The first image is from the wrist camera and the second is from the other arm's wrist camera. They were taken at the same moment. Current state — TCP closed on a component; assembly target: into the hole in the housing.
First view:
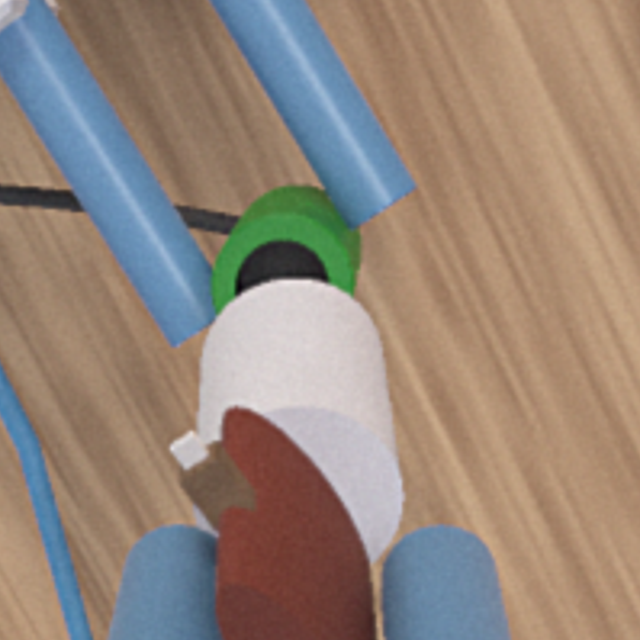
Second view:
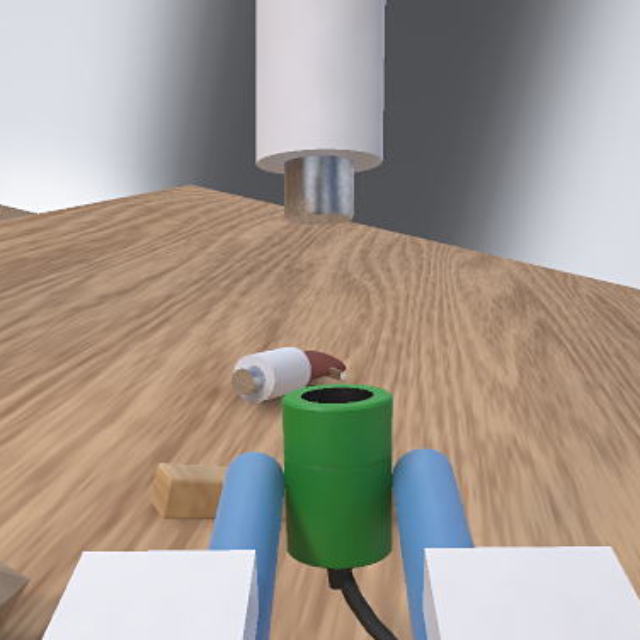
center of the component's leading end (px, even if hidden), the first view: [290, 335]
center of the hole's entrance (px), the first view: [281, 287]
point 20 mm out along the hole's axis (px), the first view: [267, 324]
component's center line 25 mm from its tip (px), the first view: [295, 445]
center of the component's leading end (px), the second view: [318, 219]
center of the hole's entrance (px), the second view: [336, 395]
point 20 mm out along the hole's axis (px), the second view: [334, 252]
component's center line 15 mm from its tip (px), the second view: [319, 105]
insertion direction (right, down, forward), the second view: [0.05, 0.94, 0.33]
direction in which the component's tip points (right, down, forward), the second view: [0.00, 0.99, 0.14]
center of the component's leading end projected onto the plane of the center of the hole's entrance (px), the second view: [322, 393]
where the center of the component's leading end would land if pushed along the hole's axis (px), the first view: [306, 288]
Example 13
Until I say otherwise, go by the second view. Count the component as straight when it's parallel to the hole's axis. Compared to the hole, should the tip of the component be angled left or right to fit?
Right.
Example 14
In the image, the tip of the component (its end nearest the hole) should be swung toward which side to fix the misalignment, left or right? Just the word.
right
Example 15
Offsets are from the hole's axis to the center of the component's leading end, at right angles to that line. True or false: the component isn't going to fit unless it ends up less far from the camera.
True
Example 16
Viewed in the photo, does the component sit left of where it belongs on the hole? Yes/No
Yes
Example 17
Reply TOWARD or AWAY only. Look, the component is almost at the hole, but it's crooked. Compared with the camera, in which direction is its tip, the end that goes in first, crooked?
TOWARD
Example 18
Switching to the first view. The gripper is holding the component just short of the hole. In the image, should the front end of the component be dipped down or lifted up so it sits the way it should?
down
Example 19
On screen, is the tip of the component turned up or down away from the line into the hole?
up
